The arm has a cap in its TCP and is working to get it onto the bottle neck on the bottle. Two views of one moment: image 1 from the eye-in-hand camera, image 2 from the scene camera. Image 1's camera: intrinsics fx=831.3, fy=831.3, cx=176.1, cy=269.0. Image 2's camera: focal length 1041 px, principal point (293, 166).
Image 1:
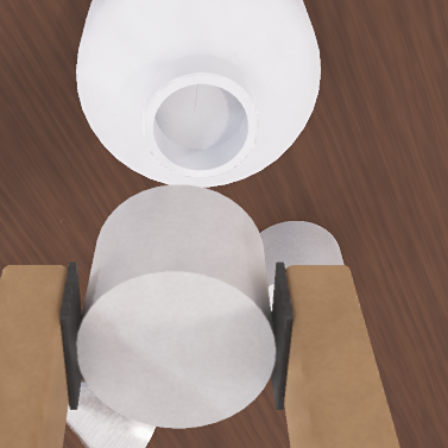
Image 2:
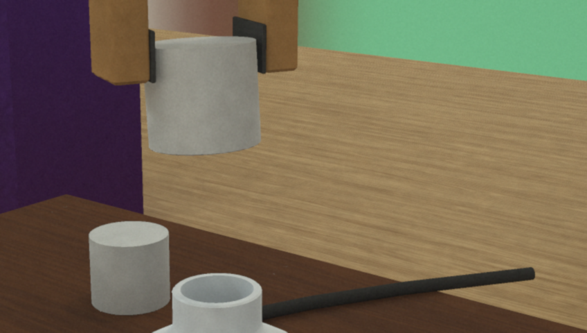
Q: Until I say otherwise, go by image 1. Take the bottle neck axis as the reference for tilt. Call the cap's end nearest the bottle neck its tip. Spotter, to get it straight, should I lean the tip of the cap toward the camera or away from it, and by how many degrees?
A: Toward the camera, 4°
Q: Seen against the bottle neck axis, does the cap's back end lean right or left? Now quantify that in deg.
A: left, 1 degree
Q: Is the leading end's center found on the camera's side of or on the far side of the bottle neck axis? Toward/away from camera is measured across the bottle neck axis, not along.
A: far side
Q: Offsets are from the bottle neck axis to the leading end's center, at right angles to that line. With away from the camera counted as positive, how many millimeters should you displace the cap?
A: -4.0 mm
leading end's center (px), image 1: (179, 259)
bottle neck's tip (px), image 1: (200, 128)
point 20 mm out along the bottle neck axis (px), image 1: (202, 167)
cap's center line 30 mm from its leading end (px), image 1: (175, 348)
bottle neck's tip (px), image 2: (217, 288)
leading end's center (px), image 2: (205, 143)
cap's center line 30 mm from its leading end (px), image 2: (199, 48)
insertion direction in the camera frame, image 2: [-0.01, 0.96, 0.26]
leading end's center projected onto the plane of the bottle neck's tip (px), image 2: (207, 295)
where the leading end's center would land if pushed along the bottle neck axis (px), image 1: (179, 143)
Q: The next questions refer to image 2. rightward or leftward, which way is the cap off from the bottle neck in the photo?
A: leftward
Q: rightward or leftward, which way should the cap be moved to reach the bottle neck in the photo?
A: rightward
